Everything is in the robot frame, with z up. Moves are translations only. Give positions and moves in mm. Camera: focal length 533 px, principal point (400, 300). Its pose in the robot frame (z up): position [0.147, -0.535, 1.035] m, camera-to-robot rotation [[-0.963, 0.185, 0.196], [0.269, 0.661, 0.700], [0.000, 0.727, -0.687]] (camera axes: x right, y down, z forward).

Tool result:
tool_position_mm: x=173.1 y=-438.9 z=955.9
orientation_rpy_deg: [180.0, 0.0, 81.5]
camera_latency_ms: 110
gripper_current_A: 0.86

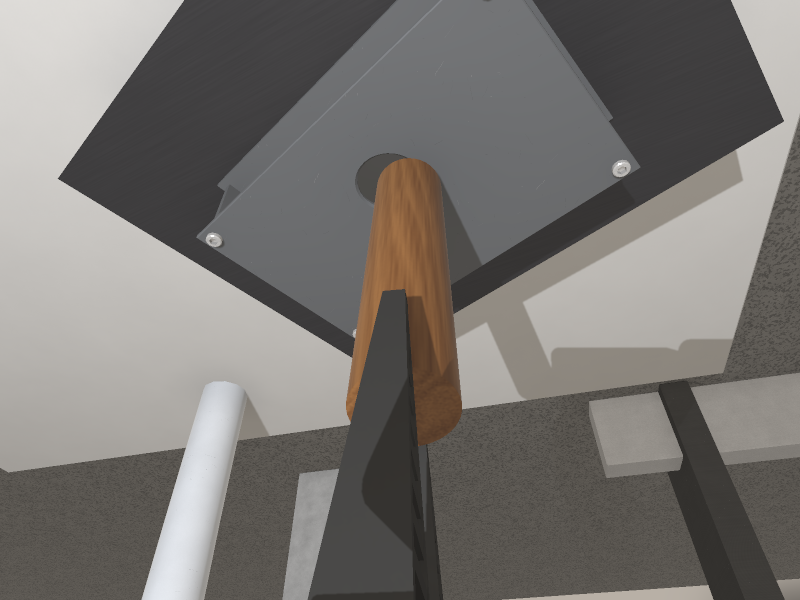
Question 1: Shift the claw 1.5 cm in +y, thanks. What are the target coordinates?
x=173.1 y=-423.9 z=955.9
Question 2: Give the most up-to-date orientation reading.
[180.0, 0.0, 81.5]
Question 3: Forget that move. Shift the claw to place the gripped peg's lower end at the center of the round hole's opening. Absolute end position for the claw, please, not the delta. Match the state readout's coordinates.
x=180.3 y=-441.1 z=952.5
